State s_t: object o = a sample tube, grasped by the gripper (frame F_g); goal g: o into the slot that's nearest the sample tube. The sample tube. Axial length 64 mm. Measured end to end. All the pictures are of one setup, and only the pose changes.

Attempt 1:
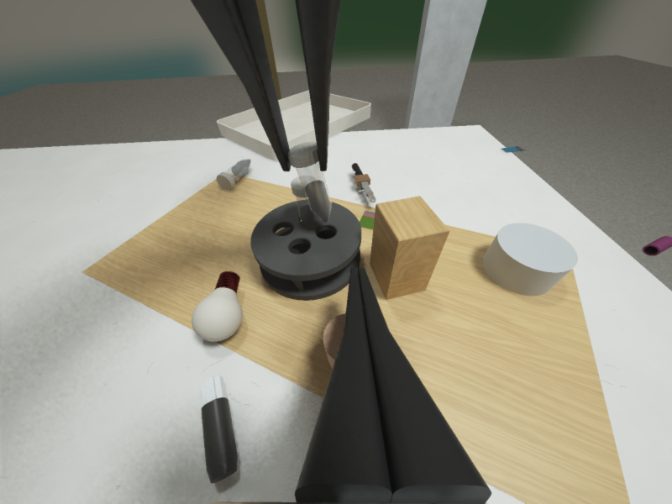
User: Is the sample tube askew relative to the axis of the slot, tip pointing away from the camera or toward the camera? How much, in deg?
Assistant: toward, 2 deg
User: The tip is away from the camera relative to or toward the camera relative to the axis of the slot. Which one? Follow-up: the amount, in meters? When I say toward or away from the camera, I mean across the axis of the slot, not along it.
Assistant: away, 0.0024 m
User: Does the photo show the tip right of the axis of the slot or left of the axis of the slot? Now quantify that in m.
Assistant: right, 0.0008 m

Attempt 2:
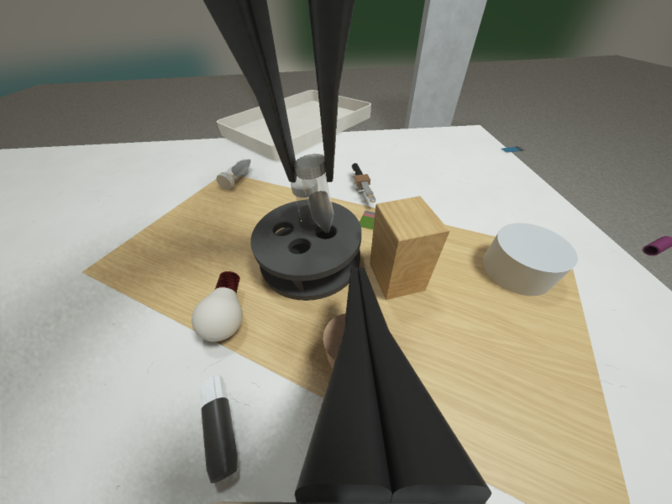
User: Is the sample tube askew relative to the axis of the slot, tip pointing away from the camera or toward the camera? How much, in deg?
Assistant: toward, 2 deg
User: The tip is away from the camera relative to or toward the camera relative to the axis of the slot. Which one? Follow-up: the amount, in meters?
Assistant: toward, 0.0019 m
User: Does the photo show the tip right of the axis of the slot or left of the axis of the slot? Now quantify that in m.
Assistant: right, 0.0009 m

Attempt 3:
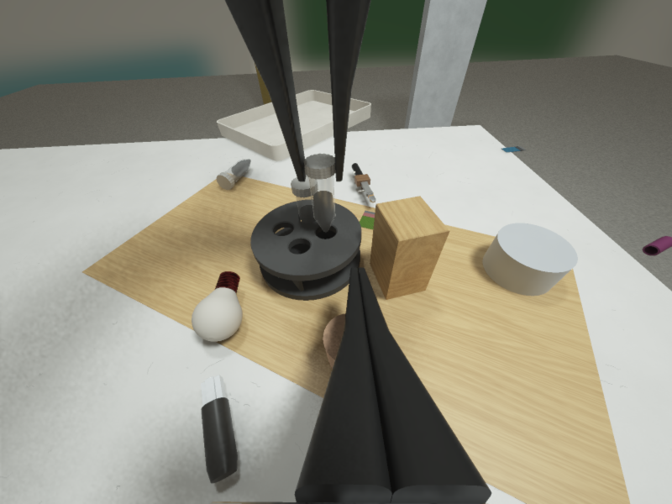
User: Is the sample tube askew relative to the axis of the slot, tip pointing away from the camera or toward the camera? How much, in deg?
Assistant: 0 deg
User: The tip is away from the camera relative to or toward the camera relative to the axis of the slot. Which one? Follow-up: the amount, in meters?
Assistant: 0.0000 m
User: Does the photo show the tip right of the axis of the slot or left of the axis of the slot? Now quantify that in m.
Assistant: 0.0000 m

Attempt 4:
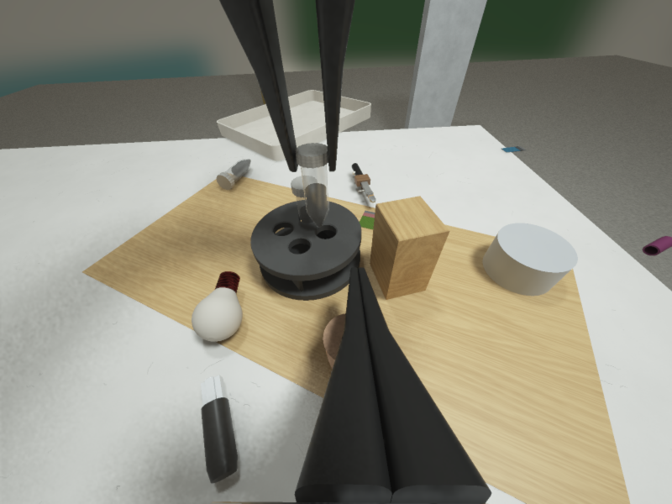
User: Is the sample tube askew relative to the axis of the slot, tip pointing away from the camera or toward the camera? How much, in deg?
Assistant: toward, 2 deg
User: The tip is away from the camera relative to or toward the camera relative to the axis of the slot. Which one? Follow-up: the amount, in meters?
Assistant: toward, 0.0037 m
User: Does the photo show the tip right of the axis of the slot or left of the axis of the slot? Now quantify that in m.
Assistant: left, 0.0052 m

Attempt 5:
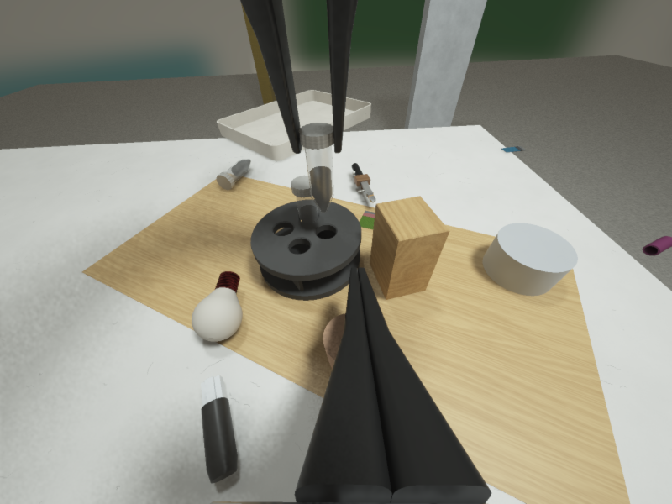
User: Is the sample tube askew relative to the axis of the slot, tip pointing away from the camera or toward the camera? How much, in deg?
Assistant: 0 deg
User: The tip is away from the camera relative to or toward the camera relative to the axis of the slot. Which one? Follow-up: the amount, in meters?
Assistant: toward, 0.0002 m
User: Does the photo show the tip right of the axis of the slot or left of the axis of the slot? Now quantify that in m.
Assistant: left, 0.0003 m

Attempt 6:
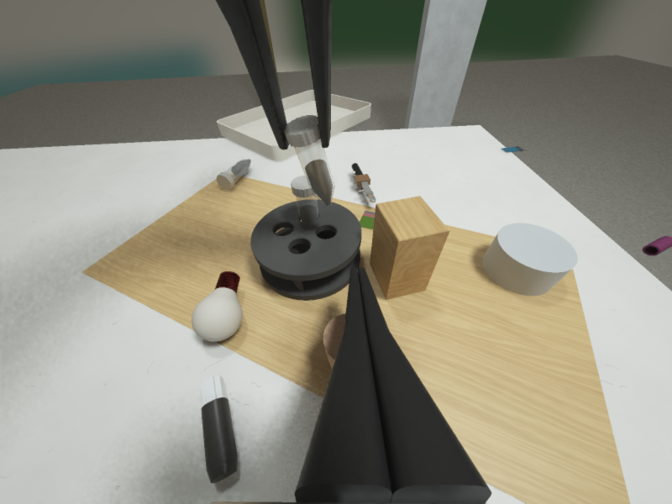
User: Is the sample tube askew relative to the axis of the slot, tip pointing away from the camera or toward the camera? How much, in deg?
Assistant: away, 5 deg
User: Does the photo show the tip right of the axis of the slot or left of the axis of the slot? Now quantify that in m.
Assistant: right, 0.0039 m

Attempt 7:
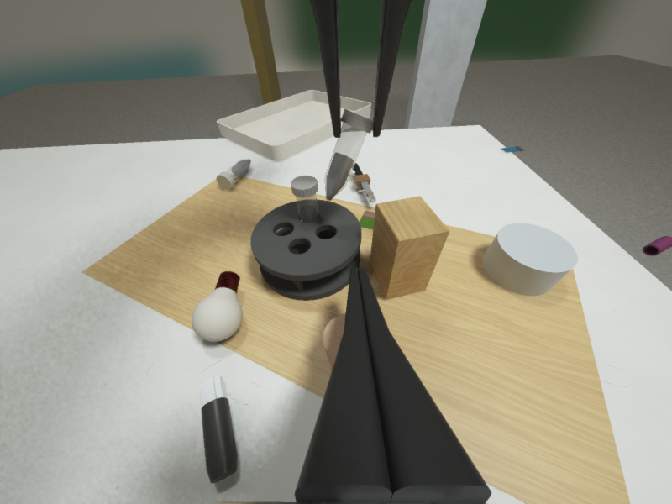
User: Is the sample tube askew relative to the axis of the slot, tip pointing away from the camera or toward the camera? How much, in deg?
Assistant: toward, 14 deg
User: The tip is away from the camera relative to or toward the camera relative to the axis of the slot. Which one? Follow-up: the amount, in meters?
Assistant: away, 0.0052 m
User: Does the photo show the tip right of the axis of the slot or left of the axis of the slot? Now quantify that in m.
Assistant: right, 0.0041 m

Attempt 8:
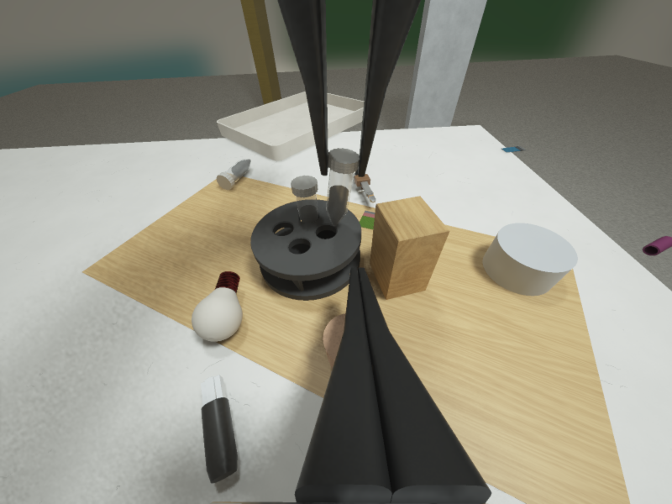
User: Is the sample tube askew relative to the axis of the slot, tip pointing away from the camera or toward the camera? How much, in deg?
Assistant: away, 1 deg
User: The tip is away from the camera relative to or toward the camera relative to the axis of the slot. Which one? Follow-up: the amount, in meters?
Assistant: away, 0.0051 m
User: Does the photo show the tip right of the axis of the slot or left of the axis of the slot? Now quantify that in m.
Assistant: right, 0.0080 m
